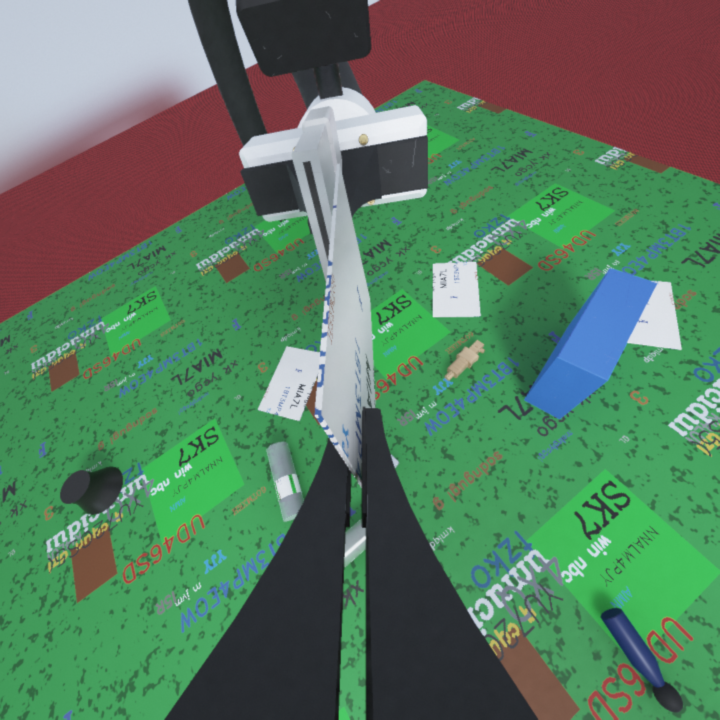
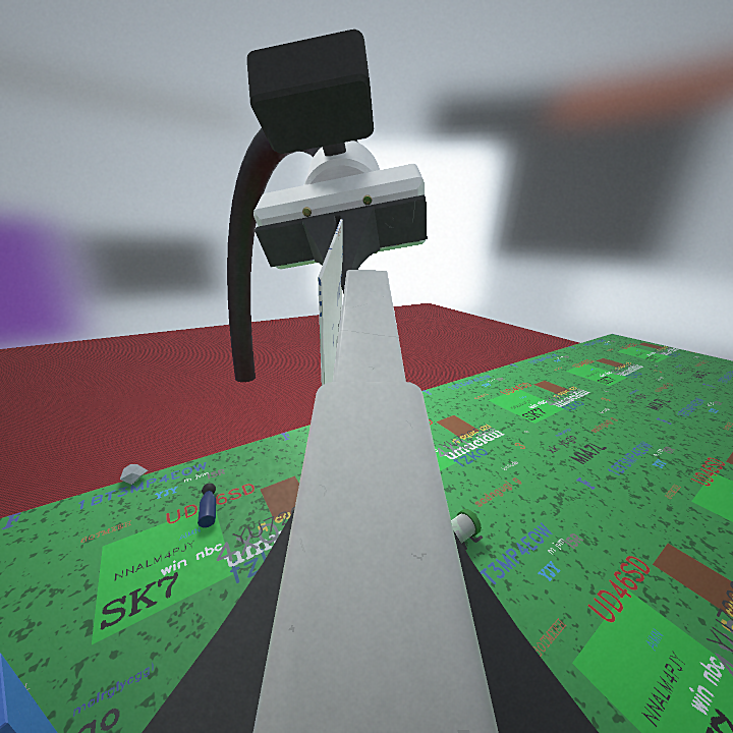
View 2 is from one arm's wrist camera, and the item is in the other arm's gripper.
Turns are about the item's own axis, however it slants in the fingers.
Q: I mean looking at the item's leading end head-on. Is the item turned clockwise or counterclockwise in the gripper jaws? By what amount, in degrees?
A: clockwise, 13°
